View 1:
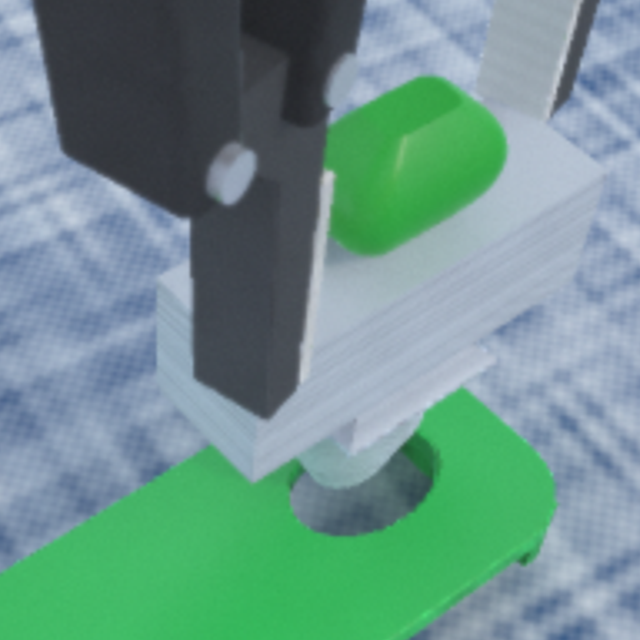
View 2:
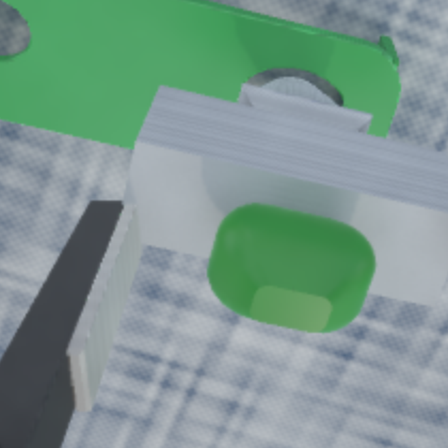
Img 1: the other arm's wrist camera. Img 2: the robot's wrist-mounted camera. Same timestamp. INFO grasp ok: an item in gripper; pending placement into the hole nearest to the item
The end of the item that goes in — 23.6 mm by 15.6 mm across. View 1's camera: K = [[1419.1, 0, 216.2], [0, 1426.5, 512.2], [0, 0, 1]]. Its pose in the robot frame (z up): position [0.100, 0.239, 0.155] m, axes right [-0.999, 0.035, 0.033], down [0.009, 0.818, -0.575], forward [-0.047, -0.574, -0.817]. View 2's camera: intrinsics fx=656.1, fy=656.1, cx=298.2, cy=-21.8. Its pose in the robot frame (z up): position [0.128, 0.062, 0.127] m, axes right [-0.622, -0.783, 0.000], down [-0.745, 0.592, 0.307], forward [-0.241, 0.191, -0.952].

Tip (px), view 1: (348, 460)
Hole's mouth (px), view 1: (364, 477)
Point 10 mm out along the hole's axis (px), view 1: (372, 436)
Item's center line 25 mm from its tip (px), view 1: (368, 349)
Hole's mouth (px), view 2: (293, 102)
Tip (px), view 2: (293, 93)
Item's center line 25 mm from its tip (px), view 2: (293, 151)
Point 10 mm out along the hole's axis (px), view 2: (292, 124)
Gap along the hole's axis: 1.4 mm
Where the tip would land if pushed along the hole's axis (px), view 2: (293, 91)
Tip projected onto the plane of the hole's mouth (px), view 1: (347, 465)
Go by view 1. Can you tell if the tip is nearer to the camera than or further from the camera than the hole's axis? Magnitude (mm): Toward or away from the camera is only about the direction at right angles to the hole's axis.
Further, 1.5 mm
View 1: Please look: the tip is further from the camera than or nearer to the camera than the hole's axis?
Further
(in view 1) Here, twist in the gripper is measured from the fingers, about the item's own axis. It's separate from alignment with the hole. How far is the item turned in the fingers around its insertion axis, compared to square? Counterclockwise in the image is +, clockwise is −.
-15°
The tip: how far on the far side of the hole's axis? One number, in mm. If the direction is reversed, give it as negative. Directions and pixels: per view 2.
-3.2
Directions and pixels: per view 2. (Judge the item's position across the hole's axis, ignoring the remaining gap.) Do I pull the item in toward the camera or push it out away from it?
Push it out away from the camera, 3.2 mm.
